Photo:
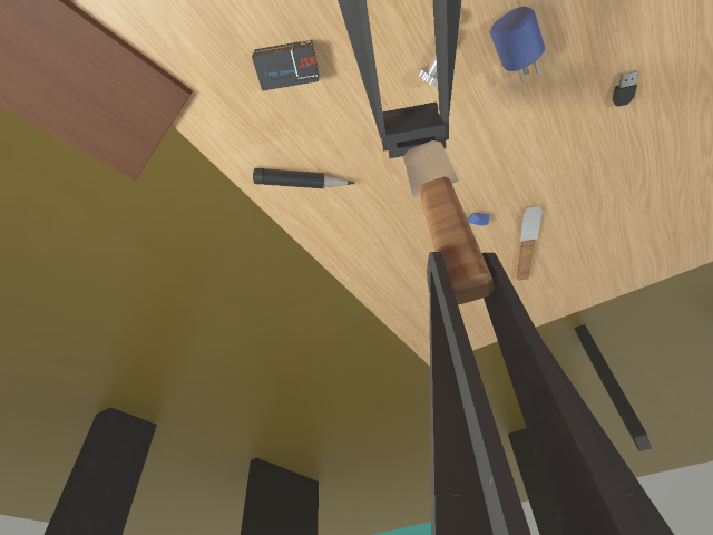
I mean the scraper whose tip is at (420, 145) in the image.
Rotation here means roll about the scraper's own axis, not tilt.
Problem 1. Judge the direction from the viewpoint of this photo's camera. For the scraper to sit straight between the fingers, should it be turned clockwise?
Yes
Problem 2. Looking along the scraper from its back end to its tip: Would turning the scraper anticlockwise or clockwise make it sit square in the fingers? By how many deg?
24 degrees clockwise
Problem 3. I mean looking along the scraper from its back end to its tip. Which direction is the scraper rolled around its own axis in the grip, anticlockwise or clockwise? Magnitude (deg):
24 degrees anticlockwise
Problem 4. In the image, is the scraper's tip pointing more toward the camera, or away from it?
Away
